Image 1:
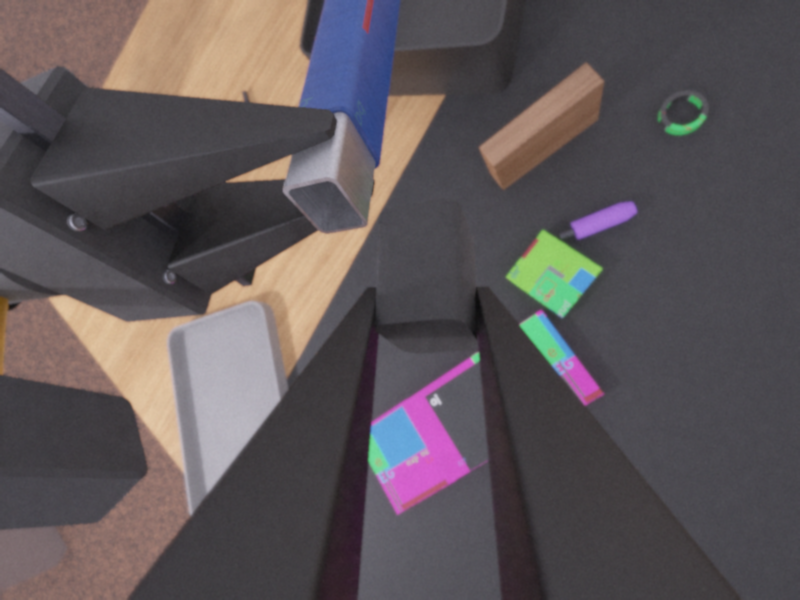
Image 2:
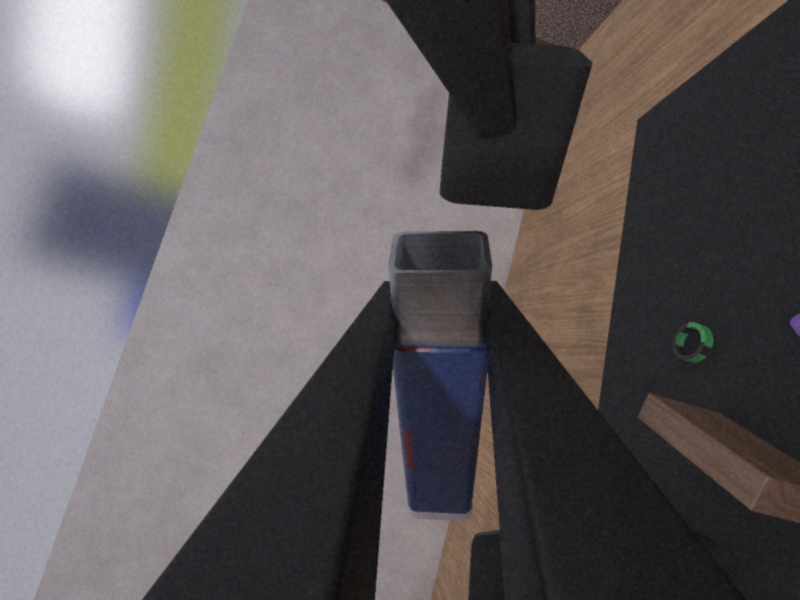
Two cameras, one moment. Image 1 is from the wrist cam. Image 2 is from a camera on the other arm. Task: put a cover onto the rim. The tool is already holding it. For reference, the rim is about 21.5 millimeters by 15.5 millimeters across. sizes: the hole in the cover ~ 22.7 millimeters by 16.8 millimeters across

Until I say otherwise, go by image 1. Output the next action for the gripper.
Swing the cover's back end 3° left and 4° to the near side, pivoting on its leading end. Move the cover 28 mm left and 1 mm to the near side. Then push it straight on.

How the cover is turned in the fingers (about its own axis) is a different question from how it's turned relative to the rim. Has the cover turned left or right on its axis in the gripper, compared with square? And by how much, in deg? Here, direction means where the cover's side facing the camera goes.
16° left

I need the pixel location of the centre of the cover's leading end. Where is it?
(429, 229)

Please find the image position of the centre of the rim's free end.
(327, 208)

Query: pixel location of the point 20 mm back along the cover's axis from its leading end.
(429, 299)

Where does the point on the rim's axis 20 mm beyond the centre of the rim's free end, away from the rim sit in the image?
(315, 273)

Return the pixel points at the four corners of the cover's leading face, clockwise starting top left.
(373, 209), (456, 194), (477, 246), (407, 256)

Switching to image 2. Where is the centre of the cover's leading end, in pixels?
(493, 187)

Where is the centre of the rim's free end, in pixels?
(439, 250)

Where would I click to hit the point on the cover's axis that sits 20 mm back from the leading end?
(509, 104)

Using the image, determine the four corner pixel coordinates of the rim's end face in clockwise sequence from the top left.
(393, 231), (487, 230), (493, 272), (387, 273)

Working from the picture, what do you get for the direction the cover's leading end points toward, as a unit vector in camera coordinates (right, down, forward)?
[-0.02, 0.77, 0.64]

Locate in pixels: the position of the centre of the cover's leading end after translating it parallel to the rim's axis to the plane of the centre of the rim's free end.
(492, 195)

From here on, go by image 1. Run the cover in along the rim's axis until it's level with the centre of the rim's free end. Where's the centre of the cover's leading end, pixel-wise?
(429, 222)
